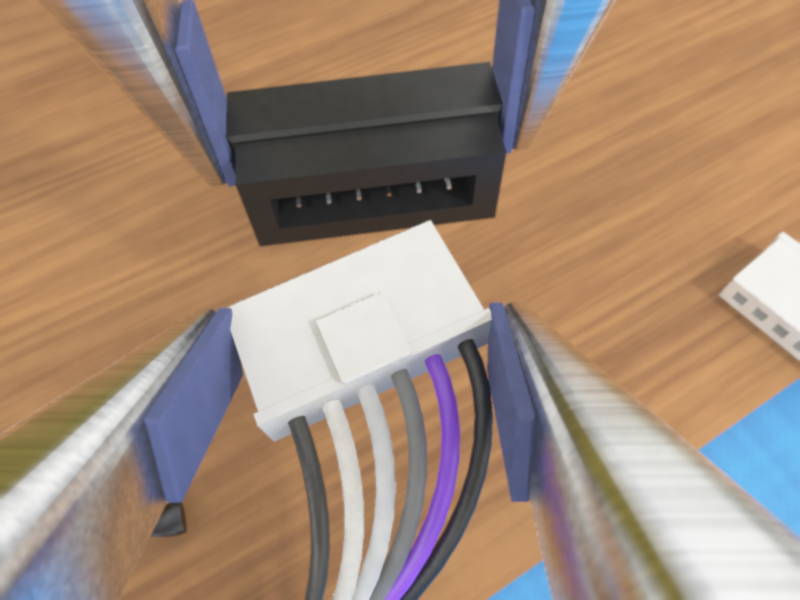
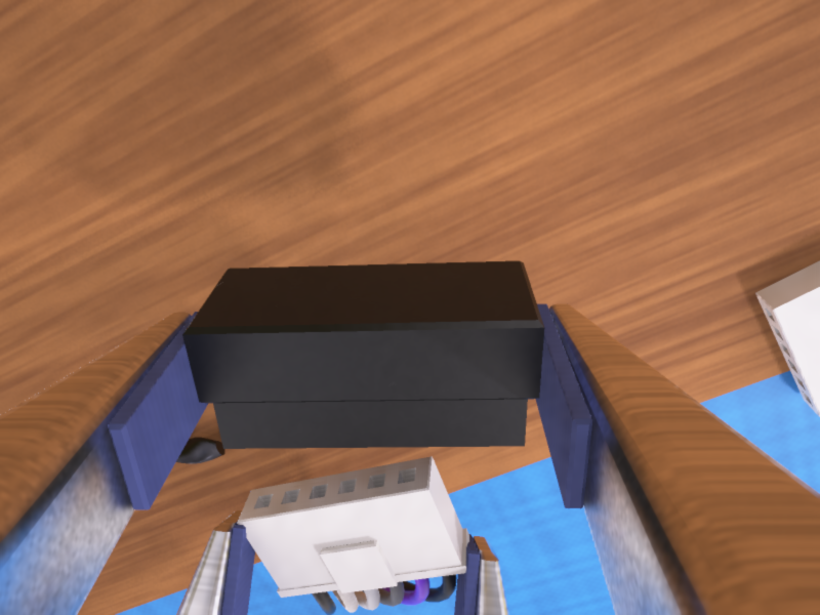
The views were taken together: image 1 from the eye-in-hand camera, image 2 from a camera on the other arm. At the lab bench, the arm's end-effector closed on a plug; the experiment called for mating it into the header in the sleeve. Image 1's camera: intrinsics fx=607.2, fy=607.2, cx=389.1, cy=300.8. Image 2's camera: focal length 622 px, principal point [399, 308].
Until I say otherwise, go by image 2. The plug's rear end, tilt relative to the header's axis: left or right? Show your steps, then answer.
Leading end at [332, 489]
20 mm back along its center line: [369, 558]
If it were straight, that would be at [342, 561]
The difference has a component of 27.8 px right
At about 4.91 px/mm, that's 27.8 / 4.91 = 5.7 mm
Its rear end leans asin(5.7 / 20) = 17° that way, so its leading end points left
Final answer: right
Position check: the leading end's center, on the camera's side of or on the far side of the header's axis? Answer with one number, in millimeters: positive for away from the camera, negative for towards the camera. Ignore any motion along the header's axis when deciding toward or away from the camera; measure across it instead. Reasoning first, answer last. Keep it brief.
Image 2: leading end at [332, 489], header at [376, 411]
Image 1: leading end at [333, 275], header at [375, 202]
Let g be the gap along the axis, d the offset away from image 2's camera, and s the offset to the right in image 2
s ≈ -9.5 mm
In image 2 it looks 13.9 mm out along the axis: 0.79 g - 0.61 d - 0.03 s = 13.9
In image 1 it looks 11.8 mm out along the axis: 0.77 g + 0.62 d + 0.13 s = 11.8
Solving: g = 17.1 mm, d = -0.2 mm
Final answer: -0.2
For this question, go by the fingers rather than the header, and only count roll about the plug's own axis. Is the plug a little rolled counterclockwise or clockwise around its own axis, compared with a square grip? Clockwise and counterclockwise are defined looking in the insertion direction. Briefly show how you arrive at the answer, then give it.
Across its leading end, its midline runs from [243, 505] to [430, 471]
Square in the fingers, that would run from [241, 509] to [430, 467]
So it's rolled about 3° counterclockwise
Final answer: counterclockwise
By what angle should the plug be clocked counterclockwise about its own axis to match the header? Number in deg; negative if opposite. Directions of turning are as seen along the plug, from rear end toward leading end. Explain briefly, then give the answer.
Across its leading end, its midline runs from [243, 505] to [430, 471]
Matched to the header, that would run from [241, 510] to [430, 465]
So it's rolled about 4° counterclockwise
Final answer: -4
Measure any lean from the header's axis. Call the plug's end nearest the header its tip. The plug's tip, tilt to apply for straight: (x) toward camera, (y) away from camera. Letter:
x
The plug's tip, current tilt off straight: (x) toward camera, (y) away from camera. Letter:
y
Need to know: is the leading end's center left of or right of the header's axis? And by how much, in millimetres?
left, 9.5 mm
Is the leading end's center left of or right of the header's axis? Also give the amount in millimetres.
left, 9.5 mm
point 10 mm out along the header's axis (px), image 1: [380, 243]
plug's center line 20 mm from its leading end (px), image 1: [376, 368]
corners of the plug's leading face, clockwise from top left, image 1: [223, 307], [429, 219], [432, 245], [239, 329]
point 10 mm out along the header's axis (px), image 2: [379, 453]
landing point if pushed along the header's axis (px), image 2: [323, 418]
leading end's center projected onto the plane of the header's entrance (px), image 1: [326, 202]
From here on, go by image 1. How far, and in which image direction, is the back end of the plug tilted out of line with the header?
17° to the right
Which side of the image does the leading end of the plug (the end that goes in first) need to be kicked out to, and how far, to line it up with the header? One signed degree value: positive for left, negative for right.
-17°
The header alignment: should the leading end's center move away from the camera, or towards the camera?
away
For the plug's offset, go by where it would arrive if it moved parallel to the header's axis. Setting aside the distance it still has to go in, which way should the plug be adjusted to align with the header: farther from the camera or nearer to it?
Farther
